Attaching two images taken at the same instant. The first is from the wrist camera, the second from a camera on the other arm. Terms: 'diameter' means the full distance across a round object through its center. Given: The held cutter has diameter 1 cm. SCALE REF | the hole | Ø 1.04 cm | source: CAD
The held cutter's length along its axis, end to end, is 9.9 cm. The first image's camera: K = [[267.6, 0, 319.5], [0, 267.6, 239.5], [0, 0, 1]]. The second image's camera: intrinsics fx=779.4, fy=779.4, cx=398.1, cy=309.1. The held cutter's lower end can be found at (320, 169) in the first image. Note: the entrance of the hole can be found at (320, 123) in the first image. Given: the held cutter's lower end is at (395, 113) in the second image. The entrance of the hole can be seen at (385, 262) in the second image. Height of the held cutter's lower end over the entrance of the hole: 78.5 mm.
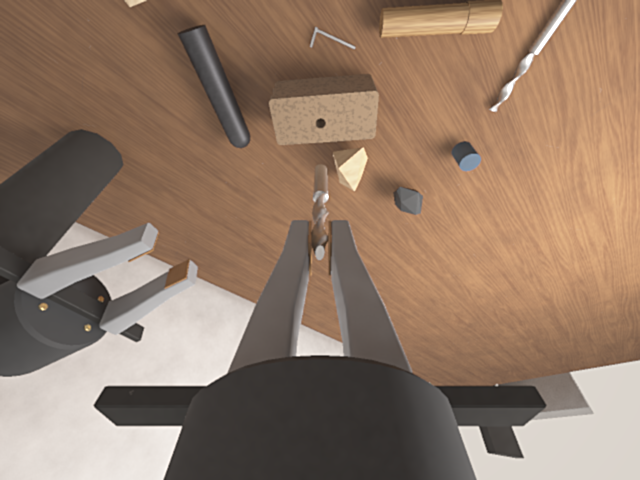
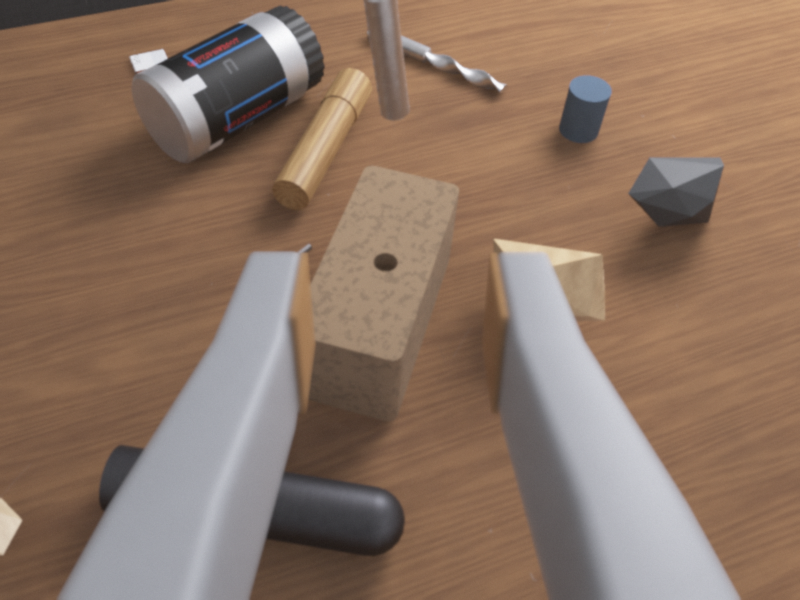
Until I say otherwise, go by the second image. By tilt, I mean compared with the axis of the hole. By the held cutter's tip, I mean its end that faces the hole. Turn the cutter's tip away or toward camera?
away

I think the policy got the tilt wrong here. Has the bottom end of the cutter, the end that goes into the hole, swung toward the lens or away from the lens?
toward

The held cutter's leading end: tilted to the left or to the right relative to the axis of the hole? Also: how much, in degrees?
right, 9°

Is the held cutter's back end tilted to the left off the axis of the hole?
yes

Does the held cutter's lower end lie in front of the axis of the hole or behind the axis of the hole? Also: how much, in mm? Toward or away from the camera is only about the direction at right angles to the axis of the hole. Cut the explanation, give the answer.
in front, 0.5 mm
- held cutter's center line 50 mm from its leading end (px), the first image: (320, 202)
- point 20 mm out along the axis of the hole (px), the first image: (320, 133)
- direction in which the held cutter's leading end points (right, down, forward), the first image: [0.01, -0.63, 0.78]
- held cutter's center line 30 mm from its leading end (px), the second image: (384, 33)
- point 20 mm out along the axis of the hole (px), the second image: (386, 229)
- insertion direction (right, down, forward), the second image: [-0.04, 0.60, 0.80]
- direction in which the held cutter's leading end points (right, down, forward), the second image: [0.11, 0.64, 0.77]
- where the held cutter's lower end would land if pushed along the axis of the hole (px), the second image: (388, 263)
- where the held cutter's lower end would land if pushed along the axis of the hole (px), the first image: (320, 124)

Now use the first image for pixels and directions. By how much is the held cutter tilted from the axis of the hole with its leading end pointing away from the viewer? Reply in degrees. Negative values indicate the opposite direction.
9
